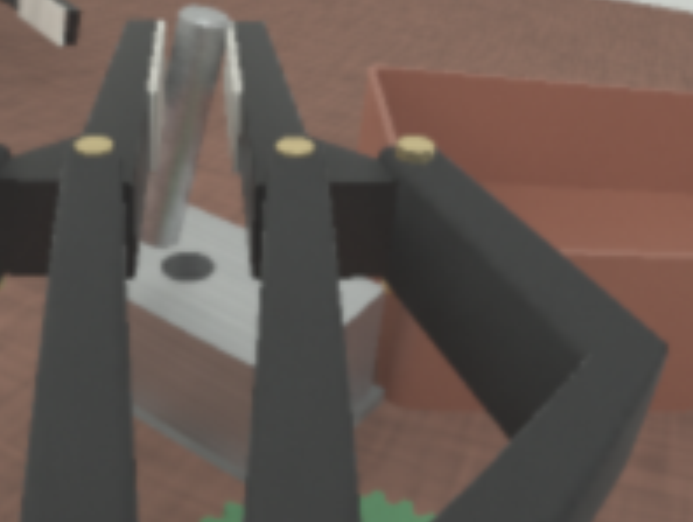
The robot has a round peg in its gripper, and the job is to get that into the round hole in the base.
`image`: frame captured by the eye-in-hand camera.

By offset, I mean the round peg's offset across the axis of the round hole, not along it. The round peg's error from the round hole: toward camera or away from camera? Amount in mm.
Toward camera, 3 mm.
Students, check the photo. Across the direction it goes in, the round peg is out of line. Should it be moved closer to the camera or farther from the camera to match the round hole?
Farther
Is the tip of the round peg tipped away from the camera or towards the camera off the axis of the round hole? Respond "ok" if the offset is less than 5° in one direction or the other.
ok
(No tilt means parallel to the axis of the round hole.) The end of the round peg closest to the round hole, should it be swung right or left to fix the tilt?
It should be swung right.
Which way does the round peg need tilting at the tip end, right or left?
Right
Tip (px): (155, 237)
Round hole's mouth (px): (187, 266)
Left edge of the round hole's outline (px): (160, 266)
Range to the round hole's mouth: 18.7 cm
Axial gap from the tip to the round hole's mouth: 9 mm
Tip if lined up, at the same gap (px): (188, 230)
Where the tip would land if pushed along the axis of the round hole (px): (156, 273)
